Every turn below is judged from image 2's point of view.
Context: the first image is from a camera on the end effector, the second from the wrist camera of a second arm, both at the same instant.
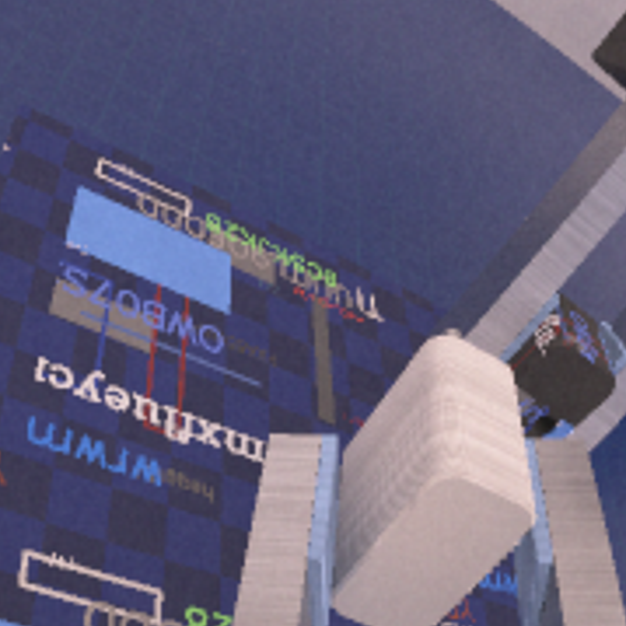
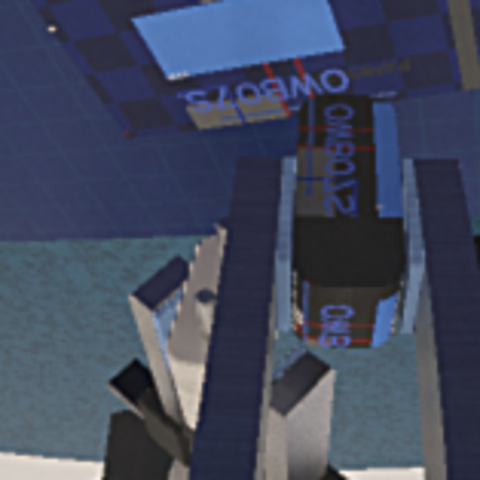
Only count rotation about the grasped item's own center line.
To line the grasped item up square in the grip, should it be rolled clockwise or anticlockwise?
Clockwise
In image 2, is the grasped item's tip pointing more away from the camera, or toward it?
Toward
